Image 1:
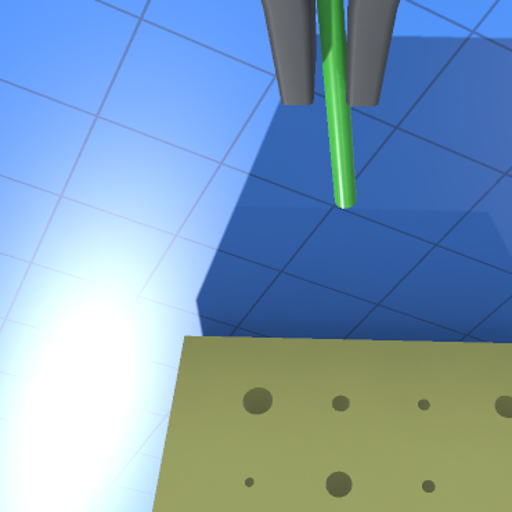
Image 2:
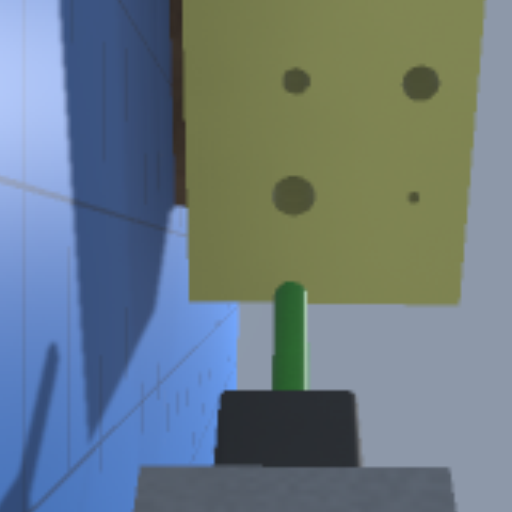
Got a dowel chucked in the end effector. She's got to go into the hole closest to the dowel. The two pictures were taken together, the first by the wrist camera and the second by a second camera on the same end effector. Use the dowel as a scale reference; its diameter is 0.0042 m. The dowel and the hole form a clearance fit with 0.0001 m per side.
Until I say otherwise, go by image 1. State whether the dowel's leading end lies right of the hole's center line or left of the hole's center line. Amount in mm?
0.1 mm right
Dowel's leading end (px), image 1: (345, 200)
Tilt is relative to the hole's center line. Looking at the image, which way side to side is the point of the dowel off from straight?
Right
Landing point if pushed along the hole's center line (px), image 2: (290, 81)
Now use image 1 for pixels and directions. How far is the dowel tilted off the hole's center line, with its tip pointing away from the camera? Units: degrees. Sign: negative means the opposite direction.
-0.2
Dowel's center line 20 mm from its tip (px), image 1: (339, 122)
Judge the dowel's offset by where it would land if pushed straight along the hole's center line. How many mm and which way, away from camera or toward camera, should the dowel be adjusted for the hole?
0.8 mm toward the camera.
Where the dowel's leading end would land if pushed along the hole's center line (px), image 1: (341, 399)
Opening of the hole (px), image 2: (295, 81)
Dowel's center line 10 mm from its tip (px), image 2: (290, 340)
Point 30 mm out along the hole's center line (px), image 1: (342, 335)
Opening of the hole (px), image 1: (340, 402)
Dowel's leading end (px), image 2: (290, 295)
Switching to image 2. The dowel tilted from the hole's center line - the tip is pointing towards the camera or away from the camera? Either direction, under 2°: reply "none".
Towards
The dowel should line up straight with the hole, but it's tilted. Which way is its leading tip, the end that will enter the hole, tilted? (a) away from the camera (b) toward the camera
b
